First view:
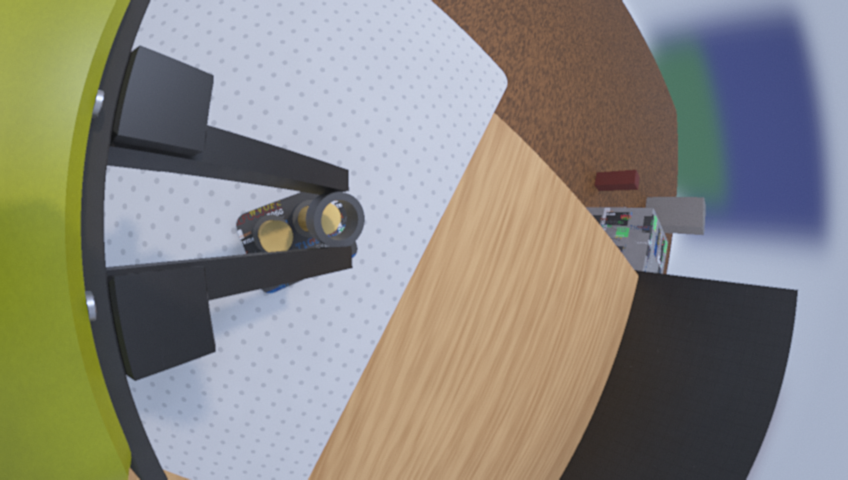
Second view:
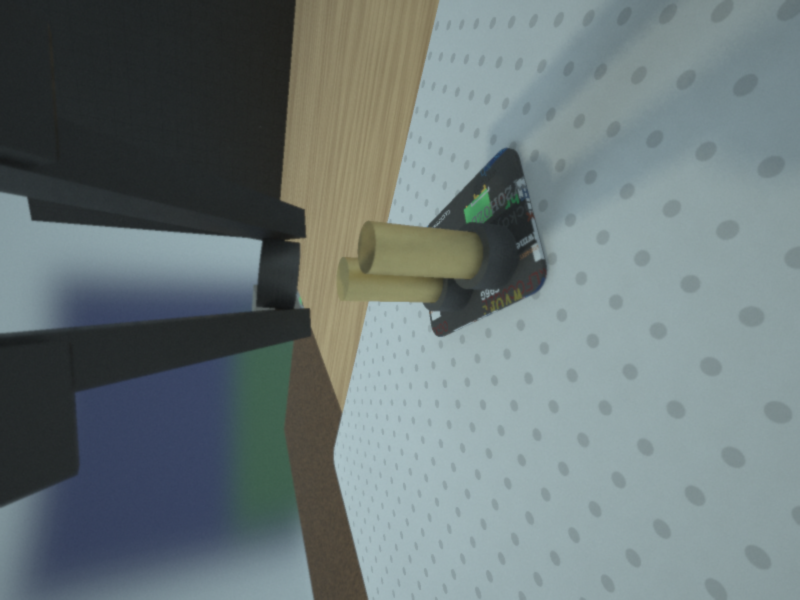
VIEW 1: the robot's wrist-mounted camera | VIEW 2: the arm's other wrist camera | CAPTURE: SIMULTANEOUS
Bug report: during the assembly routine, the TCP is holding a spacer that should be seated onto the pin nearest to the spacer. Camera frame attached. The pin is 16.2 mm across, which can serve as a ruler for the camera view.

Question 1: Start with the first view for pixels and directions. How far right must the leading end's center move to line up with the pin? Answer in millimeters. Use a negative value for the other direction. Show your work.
Leading end at (329, 218), pin at (325, 218)
Gap along the axis ≈ 16.6 mm
Pushed straight on, it lands at (321, 218)
Its miss has a component of 3.5 px left
Scale that way ≈ 1.93 px/mm
Offset = 3.5 / 1.93 = 1.8 mm
Answer: 1.8

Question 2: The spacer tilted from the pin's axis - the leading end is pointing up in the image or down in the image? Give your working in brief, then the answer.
Leading end at (329, 218)
10 mm back along its center line: (338, 219)
If it were straight, that would be at (335, 218)
The difference has a component of 1.8 px down in the image
At about 2.4 px/mm, that's 1.8 / 2.4 = 0.8 mm
Its tail end leans asin(0.8 / 10) = 5° that way, so its leading end points up in the image
Answer: Up

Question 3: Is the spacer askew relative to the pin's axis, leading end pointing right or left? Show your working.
Leading end at (329, 218)
10 mm back along its center line: (338, 219)
If it were straight, that would be at (335, 218)
The difference has a component of 2.7 px right
At about 2.28 px/mm, that's 2.7 / 2.28 = 1.2 mm
Its tail end leans asin(1.2 / 10) = 7° that way, so its leading end points left
Answer: Left
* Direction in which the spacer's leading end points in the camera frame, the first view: [-0.62, -0.13, 0.77]
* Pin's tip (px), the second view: (342, 278)
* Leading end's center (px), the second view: (296, 276)
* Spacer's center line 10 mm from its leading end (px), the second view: (266, 273)
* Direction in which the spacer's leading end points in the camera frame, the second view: [0.94, 0.09, 0.32]
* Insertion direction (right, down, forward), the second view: [0.90, 0.02, 0.43]
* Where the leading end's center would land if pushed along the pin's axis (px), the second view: (343, 278)

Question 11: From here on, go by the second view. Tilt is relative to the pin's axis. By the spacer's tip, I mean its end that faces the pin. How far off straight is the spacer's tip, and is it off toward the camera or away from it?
7°, toward the camera
